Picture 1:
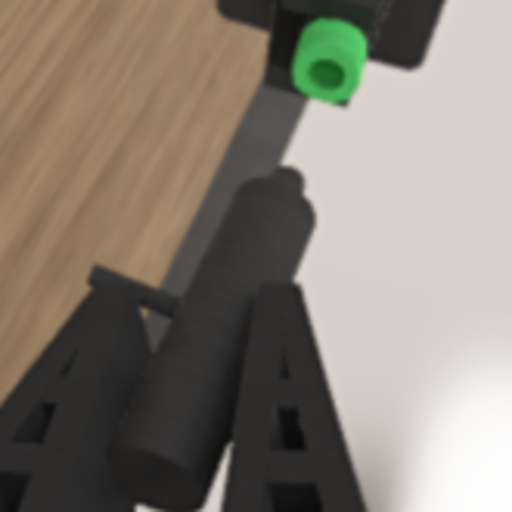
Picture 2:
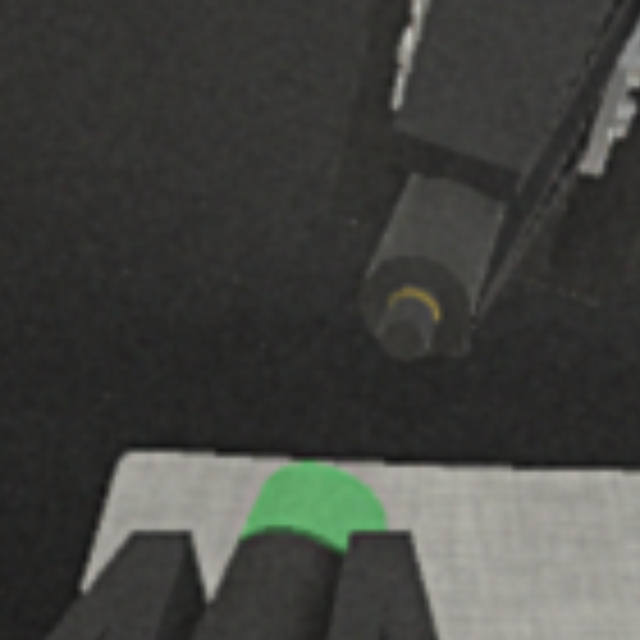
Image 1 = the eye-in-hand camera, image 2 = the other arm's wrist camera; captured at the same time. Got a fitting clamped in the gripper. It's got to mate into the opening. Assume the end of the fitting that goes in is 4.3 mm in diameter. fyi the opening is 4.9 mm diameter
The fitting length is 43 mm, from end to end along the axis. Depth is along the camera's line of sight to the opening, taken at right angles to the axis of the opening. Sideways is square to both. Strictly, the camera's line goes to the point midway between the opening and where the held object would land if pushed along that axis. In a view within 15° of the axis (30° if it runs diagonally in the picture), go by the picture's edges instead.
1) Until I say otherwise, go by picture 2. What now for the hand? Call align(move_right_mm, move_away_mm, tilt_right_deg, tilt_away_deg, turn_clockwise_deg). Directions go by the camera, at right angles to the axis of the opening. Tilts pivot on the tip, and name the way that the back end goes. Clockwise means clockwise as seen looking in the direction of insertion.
align(-0.6, -1.2, 1, -8, 0)
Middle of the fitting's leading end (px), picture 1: [289, 177]
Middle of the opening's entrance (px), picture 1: [326, 74]
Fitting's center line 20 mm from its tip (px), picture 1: [234, 300]
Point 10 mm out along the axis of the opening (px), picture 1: [316, 118]
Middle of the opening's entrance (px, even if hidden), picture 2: [324, 509]
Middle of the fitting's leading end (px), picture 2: [402, 340]
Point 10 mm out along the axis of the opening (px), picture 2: [360, 422]
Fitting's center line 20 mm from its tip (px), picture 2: [441, 236]
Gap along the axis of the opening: 22.6 mm
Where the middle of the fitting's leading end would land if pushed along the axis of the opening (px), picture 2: [328, 524]
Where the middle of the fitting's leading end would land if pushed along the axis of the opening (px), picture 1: [316, 71]
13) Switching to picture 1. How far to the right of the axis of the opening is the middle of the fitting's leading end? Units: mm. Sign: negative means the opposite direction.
-1.4
